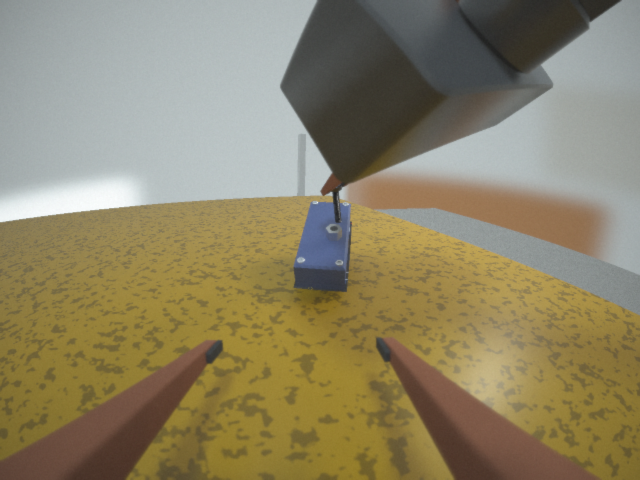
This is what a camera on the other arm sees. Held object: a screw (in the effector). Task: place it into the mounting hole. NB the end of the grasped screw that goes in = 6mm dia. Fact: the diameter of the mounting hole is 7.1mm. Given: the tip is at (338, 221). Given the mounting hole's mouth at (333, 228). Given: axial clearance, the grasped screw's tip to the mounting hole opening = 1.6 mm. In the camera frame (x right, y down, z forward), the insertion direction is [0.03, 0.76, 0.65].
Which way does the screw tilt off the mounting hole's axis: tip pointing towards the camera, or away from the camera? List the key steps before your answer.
If it were straight, the screw would be seen about 53° from end-on
It's seen about 58° from end-on
Its back end leans 58 - 53 = 5° away from the camera, so its tip points towards the camera
So: towards
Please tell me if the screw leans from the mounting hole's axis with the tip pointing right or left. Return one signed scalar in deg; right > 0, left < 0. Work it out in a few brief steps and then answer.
Tip at (338, 221)
30 mm back along its center line: (335, 191)
If it were straight, that would be at (338, 193)
The difference has a component of 3.1 px left
At about 1.19 px/mm, that's 3.1 / 1.19 = 2.6 mm
Its back end leans asin(2.6 / 30) = 5° that way, so its tip points right
So: 5
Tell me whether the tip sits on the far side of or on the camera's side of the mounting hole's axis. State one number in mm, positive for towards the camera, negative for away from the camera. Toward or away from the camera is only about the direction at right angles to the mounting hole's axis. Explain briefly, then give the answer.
Tip at (338, 221), mounting hole at (333, 228)
Gap along the axis ≈ 1.6 mm
Pushed straight in, it lands at (338, 223)
Its miss has a component of 5.5 px away from the camera
Scale that way ≈ 0.69 px/mm
Offset = 5.5 / 0.69 = 8.0 mm
So: -8.0
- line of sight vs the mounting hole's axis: 52 degrees
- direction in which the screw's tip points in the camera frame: [0.11, 0.81, 0.57]
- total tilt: 7 degrees
